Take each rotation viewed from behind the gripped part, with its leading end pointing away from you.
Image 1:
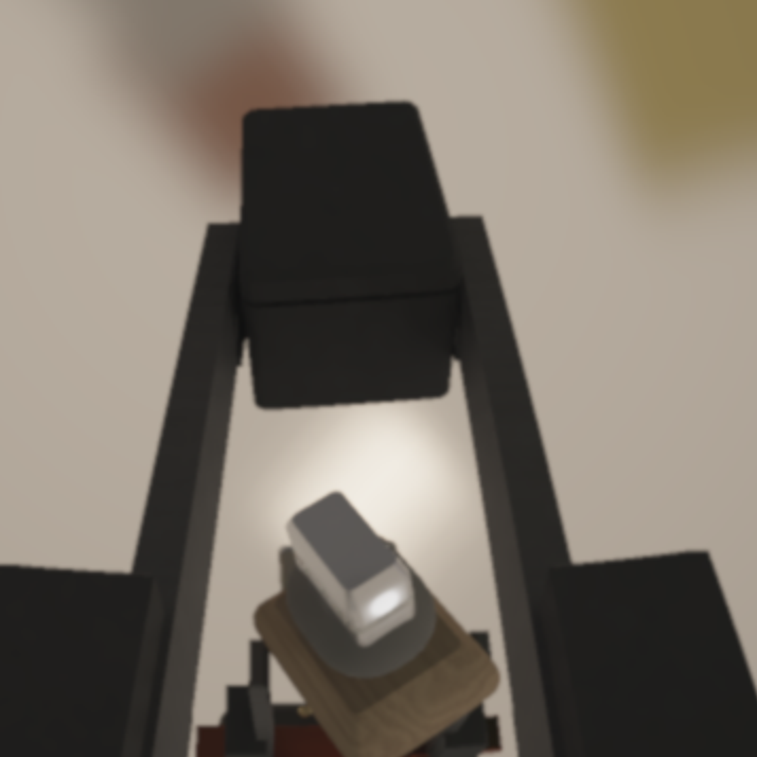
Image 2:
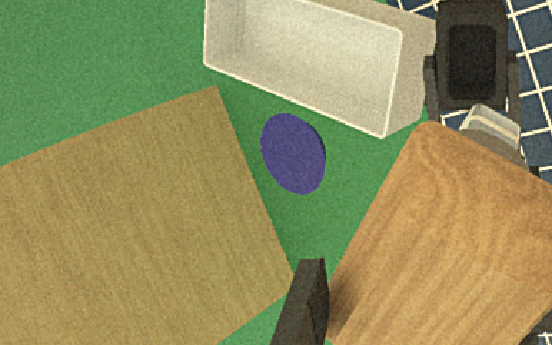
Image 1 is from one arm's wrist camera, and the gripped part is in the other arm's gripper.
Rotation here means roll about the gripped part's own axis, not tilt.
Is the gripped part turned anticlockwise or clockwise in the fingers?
Clockwise
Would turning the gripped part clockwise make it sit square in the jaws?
No
